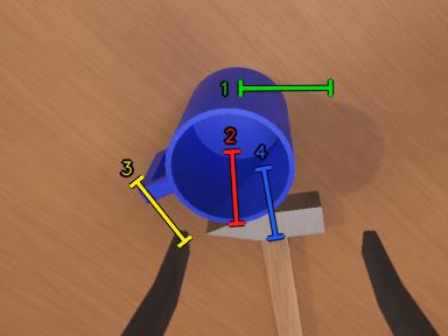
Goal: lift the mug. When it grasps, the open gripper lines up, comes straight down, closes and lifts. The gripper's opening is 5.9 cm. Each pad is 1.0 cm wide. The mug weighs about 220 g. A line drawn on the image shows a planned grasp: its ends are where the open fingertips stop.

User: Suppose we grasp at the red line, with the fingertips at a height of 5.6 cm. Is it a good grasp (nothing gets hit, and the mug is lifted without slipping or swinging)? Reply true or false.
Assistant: true
